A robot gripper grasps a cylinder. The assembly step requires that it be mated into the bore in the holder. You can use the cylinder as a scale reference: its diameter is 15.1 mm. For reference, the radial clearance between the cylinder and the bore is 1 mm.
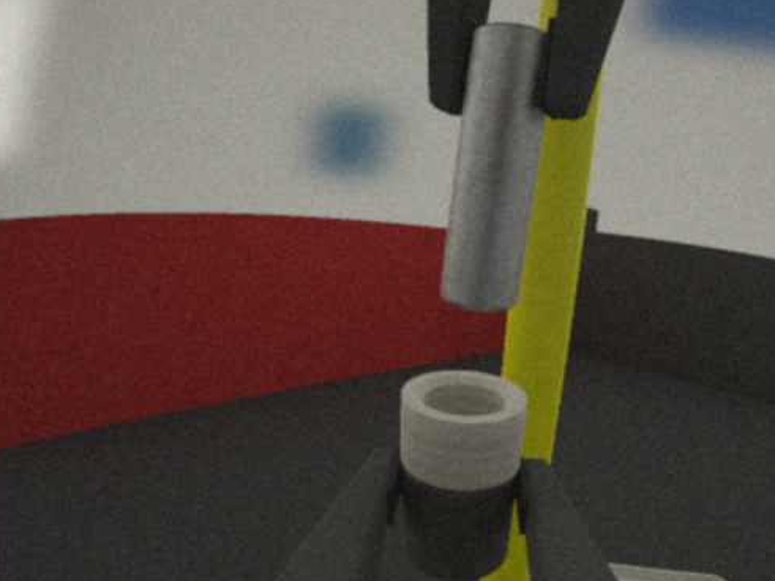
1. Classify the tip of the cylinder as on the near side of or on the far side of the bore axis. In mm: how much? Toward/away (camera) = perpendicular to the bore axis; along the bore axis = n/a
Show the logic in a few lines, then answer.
Leading end at [478, 301], bore at [464, 393]
Gap along the axis ≈ 18.6 mm
Pushed straight in, it lands at [471, 389]
Its miss has a component of 4.7 px to the far side
Scale that way ≈ 1.96 px/mm
Offset = 4.7 / 1.96 = 2.4 mm
Answer: 2.4 mm to the far side
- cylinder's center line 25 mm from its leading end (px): [495, 173]
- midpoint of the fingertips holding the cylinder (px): [504, 112]
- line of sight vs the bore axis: 66°
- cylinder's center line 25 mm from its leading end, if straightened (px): [490, 172]
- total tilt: 2°
